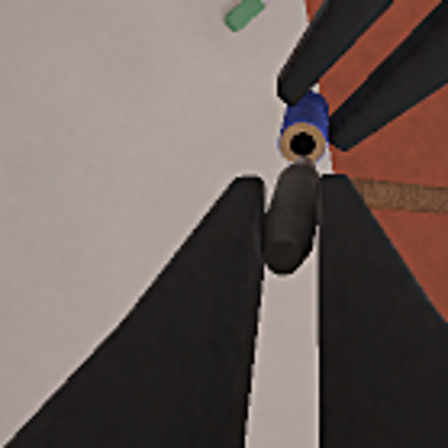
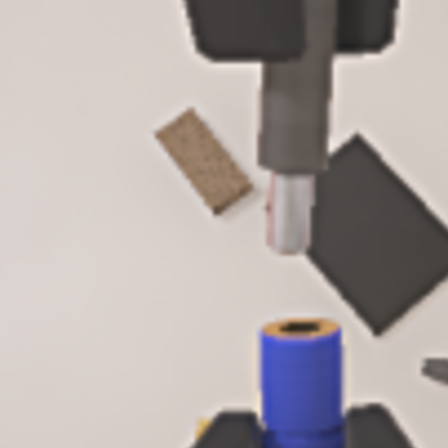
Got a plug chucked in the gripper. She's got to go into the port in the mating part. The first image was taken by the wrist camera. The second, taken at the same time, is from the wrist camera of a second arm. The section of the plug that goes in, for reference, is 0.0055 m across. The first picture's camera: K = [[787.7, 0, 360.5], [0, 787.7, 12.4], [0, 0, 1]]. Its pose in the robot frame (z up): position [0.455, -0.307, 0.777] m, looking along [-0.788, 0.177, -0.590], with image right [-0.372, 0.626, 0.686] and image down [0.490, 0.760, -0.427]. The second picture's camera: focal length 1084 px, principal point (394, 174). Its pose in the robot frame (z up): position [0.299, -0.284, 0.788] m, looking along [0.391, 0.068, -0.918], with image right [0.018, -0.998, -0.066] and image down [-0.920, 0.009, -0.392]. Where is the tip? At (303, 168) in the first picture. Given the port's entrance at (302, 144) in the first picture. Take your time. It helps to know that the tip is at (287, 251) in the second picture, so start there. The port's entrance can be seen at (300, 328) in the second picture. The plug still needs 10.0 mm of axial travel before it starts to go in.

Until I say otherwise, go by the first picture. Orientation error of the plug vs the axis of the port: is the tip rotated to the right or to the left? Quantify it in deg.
2 degrees right
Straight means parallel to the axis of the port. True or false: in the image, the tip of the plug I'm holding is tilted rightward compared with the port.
True
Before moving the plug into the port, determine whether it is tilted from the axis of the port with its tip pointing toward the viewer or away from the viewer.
Away
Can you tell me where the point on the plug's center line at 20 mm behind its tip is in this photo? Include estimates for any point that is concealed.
(295, 200)
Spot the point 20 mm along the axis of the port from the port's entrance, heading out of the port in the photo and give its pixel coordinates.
(297, 182)
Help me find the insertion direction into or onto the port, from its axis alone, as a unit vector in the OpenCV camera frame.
[-0.02, -0.21, 0.98]
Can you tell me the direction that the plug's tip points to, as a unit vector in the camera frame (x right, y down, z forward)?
[0.00, -0.11, 0.99]
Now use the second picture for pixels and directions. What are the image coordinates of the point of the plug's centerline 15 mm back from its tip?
(293, 135)
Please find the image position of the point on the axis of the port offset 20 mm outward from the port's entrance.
(296, 173)
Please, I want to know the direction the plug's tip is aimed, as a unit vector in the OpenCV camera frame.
[-0.07, 0.98, 0.17]
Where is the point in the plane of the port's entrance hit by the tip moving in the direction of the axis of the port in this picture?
(289, 327)
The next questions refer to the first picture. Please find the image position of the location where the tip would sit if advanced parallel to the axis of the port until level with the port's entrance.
(305, 150)
